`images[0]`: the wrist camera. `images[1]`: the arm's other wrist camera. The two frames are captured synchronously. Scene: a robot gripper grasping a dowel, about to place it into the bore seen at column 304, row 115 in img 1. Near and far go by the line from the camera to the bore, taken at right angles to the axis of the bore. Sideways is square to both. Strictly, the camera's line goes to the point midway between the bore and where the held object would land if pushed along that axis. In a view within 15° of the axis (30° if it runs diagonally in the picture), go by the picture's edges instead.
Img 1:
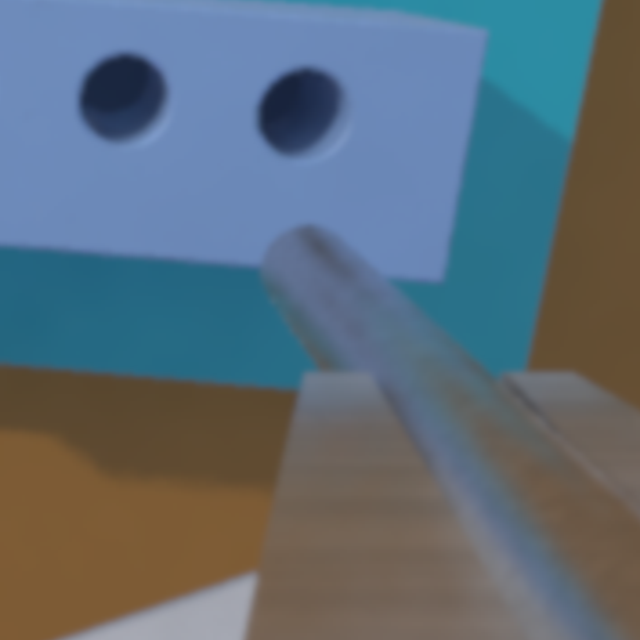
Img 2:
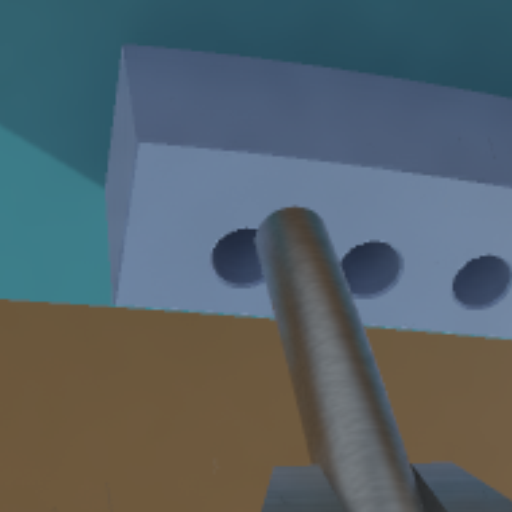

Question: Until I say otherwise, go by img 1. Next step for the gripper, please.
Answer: Move the dowel 0.21 cm right and 1.43 cm up in the image. Then push it straight in.
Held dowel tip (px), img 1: (306, 269)
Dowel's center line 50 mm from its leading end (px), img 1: (471, 458)
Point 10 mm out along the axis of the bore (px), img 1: (324, 128)
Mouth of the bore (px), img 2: (245, 258)
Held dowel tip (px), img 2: (291, 237)
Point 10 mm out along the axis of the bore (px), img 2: (255, 298)
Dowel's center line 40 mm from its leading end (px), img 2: (360, 466)
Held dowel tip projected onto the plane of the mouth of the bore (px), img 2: (270, 178)
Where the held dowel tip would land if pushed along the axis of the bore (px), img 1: (278, 235)
